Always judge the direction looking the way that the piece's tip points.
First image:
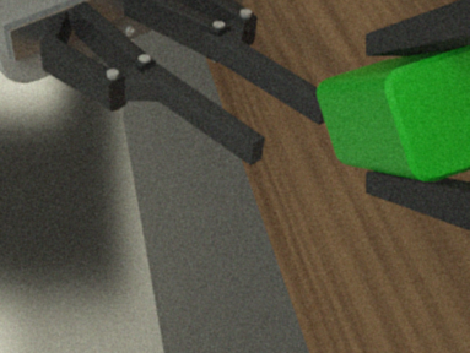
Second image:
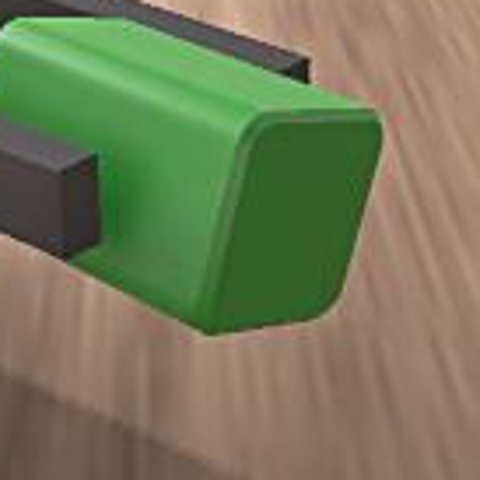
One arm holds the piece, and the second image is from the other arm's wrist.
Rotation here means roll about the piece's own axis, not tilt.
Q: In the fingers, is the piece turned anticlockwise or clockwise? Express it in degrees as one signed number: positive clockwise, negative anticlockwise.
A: -18
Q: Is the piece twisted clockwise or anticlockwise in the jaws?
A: anticlockwise
